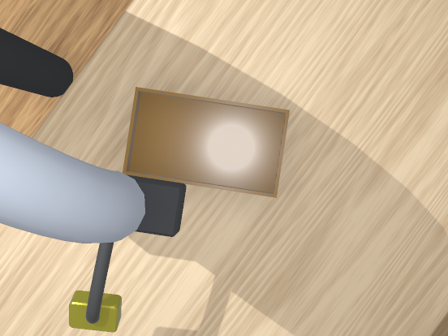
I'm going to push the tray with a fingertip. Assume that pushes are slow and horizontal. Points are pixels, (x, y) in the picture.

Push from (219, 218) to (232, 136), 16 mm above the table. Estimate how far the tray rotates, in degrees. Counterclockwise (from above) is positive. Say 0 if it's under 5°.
25
